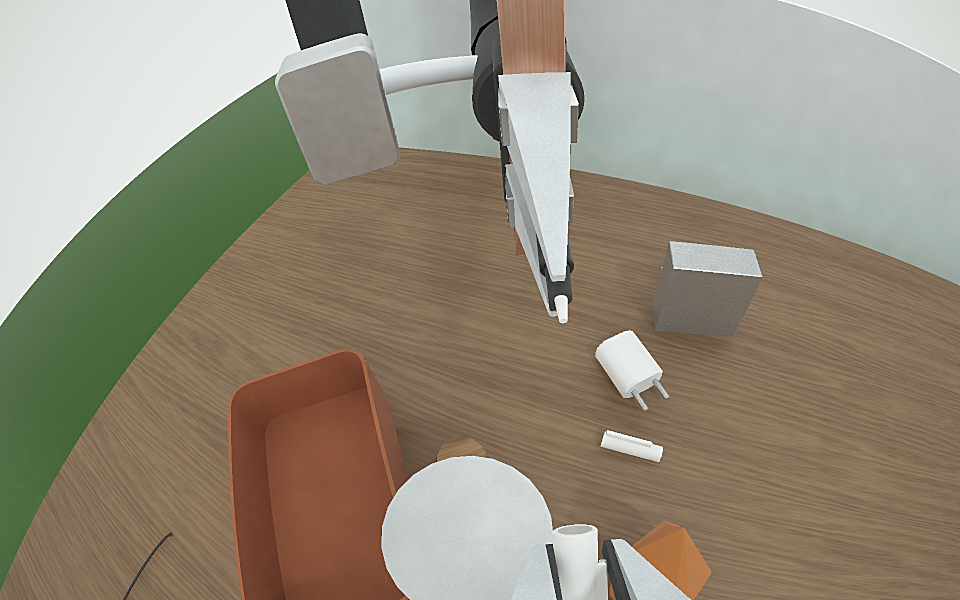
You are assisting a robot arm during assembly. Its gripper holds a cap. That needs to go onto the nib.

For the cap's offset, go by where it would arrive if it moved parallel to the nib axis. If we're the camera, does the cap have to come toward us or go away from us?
toward us
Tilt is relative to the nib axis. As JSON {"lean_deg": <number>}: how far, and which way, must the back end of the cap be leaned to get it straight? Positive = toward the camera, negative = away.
{"lean_deg": 22}
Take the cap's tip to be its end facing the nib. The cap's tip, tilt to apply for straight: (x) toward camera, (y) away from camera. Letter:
y
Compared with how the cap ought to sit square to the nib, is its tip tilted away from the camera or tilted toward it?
Toward it
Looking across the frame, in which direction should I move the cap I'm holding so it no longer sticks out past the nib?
To the right.
